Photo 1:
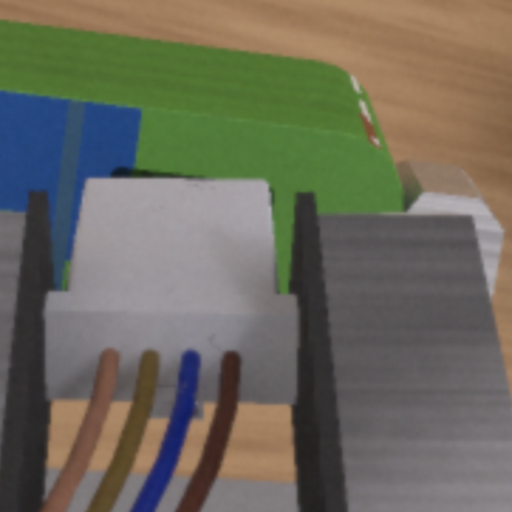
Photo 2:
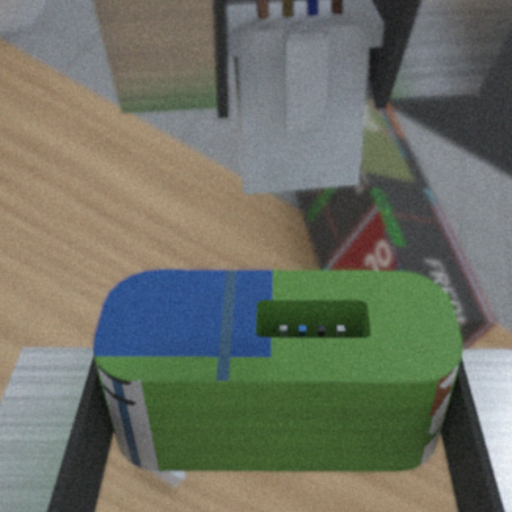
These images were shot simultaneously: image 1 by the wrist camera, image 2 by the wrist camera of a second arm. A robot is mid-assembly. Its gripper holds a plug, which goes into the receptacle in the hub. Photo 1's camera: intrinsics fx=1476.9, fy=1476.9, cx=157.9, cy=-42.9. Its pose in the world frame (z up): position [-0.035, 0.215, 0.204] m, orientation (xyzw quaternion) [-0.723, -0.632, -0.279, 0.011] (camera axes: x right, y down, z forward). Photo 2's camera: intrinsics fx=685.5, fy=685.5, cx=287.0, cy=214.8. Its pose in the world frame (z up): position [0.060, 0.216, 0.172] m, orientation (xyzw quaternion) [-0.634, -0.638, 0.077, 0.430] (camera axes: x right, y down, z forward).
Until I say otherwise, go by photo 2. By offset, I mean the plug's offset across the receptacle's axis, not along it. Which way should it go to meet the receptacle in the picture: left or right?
Right

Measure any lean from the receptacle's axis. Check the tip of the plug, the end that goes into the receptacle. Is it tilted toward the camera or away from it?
Away from it

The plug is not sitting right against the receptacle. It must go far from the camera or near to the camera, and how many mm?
Near to the camera, by 6 mm.

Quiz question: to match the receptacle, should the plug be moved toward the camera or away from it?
Toward it

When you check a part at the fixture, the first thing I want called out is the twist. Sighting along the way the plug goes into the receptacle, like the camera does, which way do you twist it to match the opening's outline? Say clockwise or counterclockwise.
clockwise

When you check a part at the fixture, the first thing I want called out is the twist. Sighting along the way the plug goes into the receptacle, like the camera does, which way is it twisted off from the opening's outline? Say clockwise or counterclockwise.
counterclockwise

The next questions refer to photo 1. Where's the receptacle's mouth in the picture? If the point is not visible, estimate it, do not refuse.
(189, 210)

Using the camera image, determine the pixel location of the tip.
(176, 211)

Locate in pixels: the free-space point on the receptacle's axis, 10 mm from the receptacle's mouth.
(190, 274)

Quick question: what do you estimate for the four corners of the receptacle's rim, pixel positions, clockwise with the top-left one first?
(111, 165), (276, 186), (265, 253), (102, 233)

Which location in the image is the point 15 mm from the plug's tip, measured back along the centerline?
(171, 340)

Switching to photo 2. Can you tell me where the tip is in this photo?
(298, 177)

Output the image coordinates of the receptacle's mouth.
(312, 318)

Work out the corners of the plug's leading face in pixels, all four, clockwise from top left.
(240, 167), (349, 158), (359, 186), (243, 196)

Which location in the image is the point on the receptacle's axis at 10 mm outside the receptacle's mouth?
(316, 246)

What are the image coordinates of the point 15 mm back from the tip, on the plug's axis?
(300, 33)

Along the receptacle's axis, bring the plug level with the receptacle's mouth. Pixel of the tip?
(295, 277)

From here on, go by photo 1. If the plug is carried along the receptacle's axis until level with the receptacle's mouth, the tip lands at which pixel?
(176, 129)
